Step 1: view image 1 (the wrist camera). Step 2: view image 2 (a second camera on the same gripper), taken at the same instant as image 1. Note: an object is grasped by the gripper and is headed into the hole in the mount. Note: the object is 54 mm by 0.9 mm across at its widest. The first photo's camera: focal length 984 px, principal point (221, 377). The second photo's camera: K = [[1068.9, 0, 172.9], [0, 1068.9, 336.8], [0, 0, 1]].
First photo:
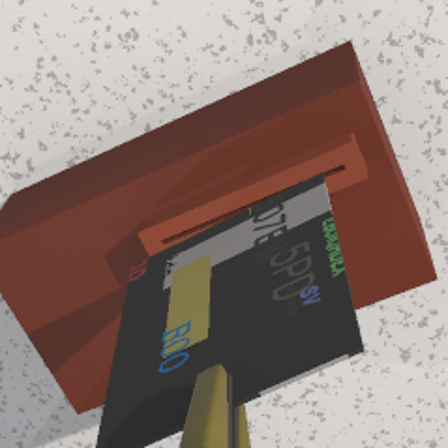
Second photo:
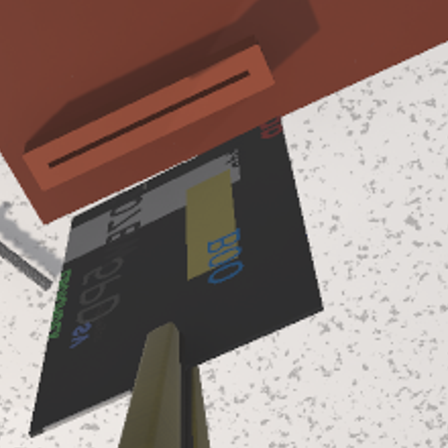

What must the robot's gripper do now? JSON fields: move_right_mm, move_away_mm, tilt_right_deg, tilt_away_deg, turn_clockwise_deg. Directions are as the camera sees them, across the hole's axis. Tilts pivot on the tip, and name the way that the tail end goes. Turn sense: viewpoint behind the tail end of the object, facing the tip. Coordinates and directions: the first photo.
{"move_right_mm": 6.1, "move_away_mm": 3.5, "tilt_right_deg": -3, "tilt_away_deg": 0, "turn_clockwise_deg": 3}
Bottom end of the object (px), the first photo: (225, 221)
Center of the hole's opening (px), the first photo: (250, 206)
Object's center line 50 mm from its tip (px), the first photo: (224, 315)
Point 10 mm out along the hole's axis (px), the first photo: (249, 220)
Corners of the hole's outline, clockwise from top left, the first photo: (162, 240), (340, 165), (342, 170), (164, 244)
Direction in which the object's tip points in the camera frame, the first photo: [0.01, -0.53, 0.85]
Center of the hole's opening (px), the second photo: (146, 120)
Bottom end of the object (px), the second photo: (174, 168)
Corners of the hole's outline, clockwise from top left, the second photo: (50, 162), (244, 71), (247, 76), (53, 167)
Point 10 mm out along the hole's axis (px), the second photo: (147, 135)
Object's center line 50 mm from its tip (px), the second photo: (172, 270)
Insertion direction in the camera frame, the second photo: [-0.05, -0.53, 0.85]
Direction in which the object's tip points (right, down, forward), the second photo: [0.01, -0.53, 0.85]
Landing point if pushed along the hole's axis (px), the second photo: (170, 135)
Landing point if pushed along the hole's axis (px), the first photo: (229, 191)
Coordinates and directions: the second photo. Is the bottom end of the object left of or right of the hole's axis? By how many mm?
Right, 5.4 mm
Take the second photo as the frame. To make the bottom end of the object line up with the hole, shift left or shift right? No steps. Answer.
Left
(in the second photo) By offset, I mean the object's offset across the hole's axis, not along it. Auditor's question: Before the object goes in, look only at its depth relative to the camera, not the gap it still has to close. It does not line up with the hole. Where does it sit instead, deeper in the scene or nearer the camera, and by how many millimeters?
Deeper in the scene, 4.5 mm
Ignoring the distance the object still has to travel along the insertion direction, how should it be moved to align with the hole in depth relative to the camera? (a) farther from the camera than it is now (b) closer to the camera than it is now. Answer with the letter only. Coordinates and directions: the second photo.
b
